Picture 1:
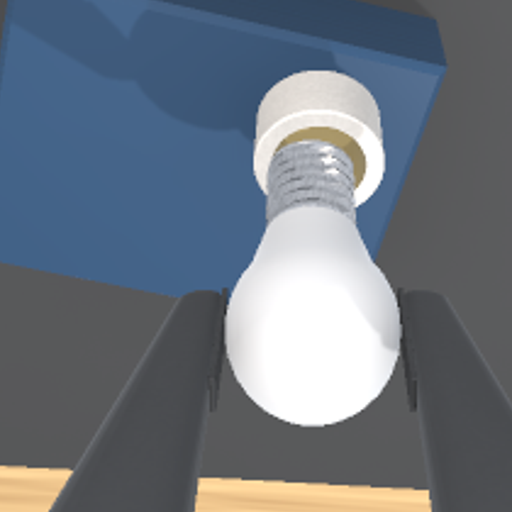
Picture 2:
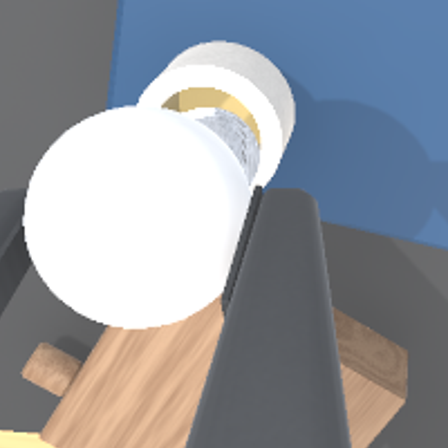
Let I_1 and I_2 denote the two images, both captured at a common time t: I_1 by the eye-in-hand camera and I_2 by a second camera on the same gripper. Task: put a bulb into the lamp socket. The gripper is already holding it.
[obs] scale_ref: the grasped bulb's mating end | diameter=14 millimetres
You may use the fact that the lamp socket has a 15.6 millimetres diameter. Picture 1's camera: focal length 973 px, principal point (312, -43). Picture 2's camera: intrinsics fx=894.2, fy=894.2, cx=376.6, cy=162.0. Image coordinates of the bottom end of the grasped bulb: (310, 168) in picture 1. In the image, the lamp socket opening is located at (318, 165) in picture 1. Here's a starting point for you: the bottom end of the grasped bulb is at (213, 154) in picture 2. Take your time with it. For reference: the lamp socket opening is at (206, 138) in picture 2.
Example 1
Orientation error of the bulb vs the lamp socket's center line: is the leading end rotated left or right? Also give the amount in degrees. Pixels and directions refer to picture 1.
Left, 1°

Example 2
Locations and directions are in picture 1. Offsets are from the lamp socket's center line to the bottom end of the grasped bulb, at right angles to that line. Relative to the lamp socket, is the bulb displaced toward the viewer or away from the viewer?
Toward the viewer

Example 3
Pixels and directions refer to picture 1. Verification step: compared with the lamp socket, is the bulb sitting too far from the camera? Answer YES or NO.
NO

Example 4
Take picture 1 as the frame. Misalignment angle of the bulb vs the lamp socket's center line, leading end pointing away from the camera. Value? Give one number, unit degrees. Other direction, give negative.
-9
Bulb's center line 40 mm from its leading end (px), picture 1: (314, 403)
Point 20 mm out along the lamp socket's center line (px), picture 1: (319, 251)
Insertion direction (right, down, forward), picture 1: [0.00, -0.42, 0.91]
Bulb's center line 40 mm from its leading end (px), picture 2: (104, 249)
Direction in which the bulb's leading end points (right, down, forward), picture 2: [0.09, -0.24, 0.97]
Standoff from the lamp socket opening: 2 mm
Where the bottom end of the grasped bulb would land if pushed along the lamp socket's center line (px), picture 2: (217, 147)
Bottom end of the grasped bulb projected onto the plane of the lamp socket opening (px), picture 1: (310, 159)

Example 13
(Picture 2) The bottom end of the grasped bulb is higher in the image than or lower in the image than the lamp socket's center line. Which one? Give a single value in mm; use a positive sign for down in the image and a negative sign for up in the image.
1

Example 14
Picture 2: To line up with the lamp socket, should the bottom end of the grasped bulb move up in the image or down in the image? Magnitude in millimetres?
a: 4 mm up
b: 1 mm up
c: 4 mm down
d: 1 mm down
b
